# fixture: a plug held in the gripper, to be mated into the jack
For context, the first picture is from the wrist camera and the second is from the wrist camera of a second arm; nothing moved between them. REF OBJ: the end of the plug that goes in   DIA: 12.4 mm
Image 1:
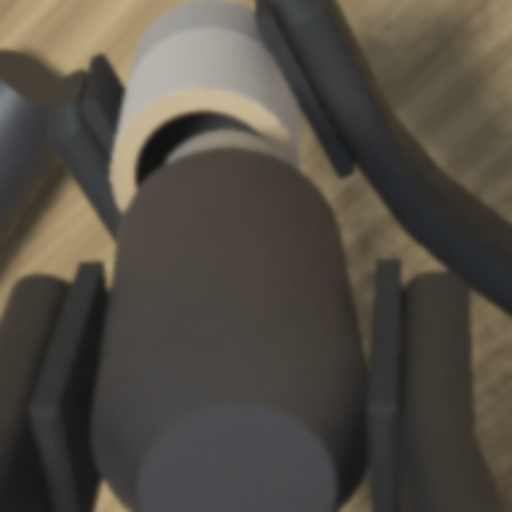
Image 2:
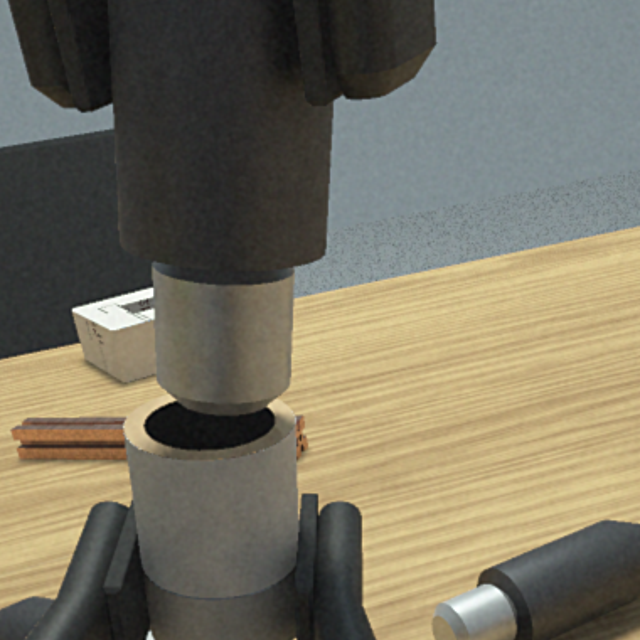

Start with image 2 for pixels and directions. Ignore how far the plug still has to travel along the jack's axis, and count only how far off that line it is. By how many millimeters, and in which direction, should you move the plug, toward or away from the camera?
1 mm away from the camera
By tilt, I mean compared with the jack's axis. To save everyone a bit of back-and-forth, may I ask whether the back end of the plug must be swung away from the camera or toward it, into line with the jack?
Toward
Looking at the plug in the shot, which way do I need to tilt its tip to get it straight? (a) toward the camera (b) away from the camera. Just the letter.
b
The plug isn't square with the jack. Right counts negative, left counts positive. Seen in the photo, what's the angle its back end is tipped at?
-4°
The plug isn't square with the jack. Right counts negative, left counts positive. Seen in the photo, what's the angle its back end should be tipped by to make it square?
4°
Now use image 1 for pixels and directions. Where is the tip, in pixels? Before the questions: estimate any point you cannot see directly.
(228, 193)
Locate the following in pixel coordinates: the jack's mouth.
(207, 178)
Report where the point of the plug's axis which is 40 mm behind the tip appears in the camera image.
(235, 411)
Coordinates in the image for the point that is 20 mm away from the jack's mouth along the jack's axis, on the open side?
(198, 286)
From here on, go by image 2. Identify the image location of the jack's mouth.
(210, 421)
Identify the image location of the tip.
(224, 398)
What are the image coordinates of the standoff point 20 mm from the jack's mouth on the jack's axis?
(191, 206)
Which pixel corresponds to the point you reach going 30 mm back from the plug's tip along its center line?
(224, 35)
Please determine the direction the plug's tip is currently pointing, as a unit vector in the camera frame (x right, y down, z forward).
[-0.07, 0.85, 0.52]
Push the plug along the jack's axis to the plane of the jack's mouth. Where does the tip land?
(226, 426)
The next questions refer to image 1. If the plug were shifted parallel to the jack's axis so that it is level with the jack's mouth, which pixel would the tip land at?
(229, 180)
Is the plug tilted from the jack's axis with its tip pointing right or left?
Left
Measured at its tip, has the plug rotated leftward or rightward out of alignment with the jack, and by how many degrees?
Leftward, 2°
